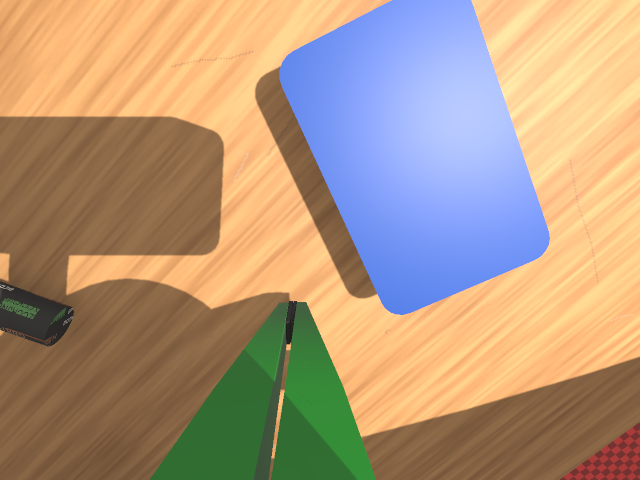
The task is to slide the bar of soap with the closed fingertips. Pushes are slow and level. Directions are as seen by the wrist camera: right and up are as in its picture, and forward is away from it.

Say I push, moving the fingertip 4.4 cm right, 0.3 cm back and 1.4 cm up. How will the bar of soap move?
It slides, and turns counterclockwise by about 20° (seen from above).

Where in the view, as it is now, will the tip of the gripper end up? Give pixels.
[417, 274]

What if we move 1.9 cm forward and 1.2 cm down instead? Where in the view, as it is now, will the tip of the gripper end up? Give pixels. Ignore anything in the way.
[296, 331]

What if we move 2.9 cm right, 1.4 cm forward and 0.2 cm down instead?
[370, 310]

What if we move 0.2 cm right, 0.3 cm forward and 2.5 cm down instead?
[299, 376]

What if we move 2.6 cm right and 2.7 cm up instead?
[366, 236]

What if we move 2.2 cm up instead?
[293, 249]

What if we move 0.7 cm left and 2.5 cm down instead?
[273, 380]

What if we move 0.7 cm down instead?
[293, 330]
